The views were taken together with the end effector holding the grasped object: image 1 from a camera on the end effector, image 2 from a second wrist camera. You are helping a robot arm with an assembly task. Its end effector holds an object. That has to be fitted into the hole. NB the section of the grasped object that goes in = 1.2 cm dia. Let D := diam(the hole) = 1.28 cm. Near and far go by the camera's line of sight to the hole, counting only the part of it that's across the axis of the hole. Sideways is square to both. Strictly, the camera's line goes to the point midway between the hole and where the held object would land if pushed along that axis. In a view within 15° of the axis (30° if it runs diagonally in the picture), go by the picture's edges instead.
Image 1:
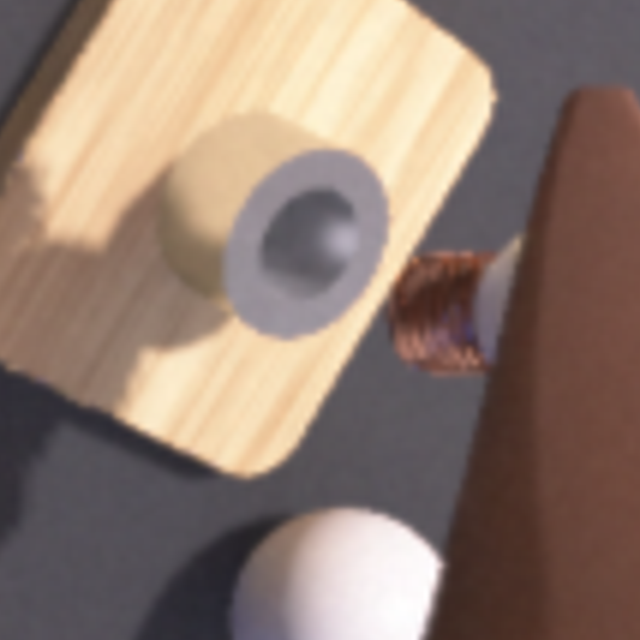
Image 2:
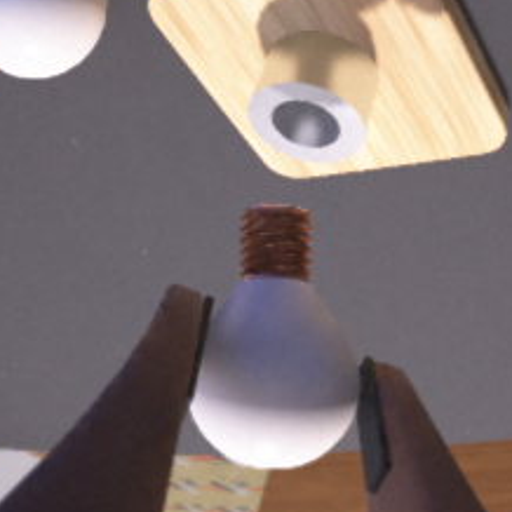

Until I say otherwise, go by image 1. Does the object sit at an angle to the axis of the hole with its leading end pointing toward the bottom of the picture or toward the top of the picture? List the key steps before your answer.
Leading end at (424, 312)
10 mm back along its center line: (500, 314)
If it were straight, that would be at (489, 350)
The difference has a component of 37.5 px toward the top of the picture
At about 10.39 px/mm, that's 37.5 / 10.39 = 3.6 mm
Its back end leans asin(3.6 / 10) = 21° that way, so its leading end points toward the bottom of the picture
=> down
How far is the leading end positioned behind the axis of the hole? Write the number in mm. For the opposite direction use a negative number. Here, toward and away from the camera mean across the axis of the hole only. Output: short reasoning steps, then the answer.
Image 1: leading end at (424, 312), hole at (309, 245)
Image 2: leading end at (276, 214), hole at (305, 124)
Let g be the gap along the axis, d the offset away from image 1's camera, and s the offset downward in image 1
s ≈ -0.1 mm
In image 1 it looks 13.3 mm out along the axis: 0.67 g + 0.74 d = 13.3
In image 2 it looks 0.0 mm across the axis (right is positive): -0.76 d - 0.65 s = 0.0
Solving: g = 19.8 mm, d = 0.1 mm
=> 0.1
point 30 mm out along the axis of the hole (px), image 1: (491, 352)
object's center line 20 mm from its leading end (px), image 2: (273, 334)
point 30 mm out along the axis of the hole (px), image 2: (259, 267)
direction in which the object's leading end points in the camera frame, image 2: [-0.01, -0.91, 0.41]
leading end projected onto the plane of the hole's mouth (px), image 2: (305, 125)
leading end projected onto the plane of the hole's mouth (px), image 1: (310, 244)
